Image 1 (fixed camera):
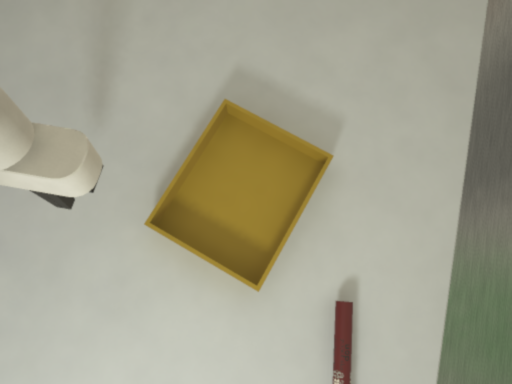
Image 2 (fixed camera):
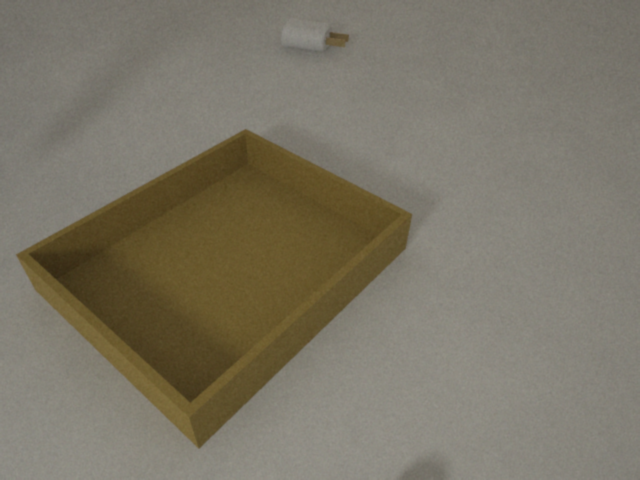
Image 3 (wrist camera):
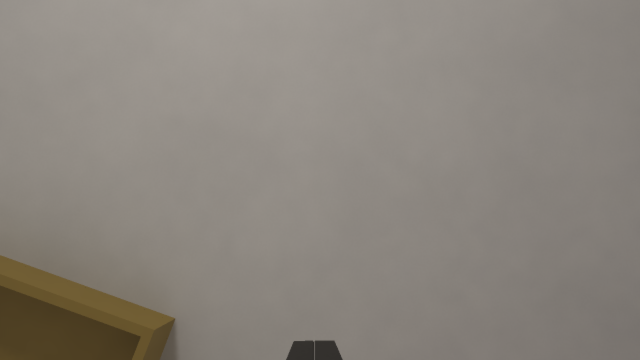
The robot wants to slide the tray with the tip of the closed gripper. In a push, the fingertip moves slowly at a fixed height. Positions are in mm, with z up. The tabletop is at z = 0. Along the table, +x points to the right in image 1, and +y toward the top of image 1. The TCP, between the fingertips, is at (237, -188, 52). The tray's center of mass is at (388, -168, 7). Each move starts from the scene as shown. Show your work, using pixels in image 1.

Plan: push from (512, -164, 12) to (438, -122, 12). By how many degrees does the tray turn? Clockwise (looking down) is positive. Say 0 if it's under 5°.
Center of mass: (241, 193)
Path: (367, 188) to (291, 148)
Looking along the push, its line passes 65 mm right of the center of mass.
Pushing on the right turns it counterclockwise.
Answer: -21

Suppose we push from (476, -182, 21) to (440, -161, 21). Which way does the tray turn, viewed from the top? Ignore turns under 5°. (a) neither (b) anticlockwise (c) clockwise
Center of mass: (241, 193)
Path: (332, 203) to (294, 183)
Looking along the push, its line passes 32 mm right of the center of mass.
Pushing on the right turns it counterclockwise.
Answer: b

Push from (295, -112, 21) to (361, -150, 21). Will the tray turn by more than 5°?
Center of mass: (241, 193)
Path: (148, 136) to (212, 172)
Looking along the push, its line passes 2 mm left of the center of mass.
That leaves almost no lever to turn it.
Answer: No.

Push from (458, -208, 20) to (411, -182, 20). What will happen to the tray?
Center of mass: (241, 193)
Path: (314, 231) to (264, 203)
The line of the push goes through the center of mass.
That leaves almost no lever to turn it.
Answer: It slides along with almost no turn.

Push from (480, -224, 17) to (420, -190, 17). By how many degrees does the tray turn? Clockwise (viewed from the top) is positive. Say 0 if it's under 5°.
Center of mass: (241, 193)
Path: (337, 248) to (273, 212)
Looking along the push, its line passes 3 mm left of the center of mass.
That leaves almost no lever to turn it.
Answer: 0
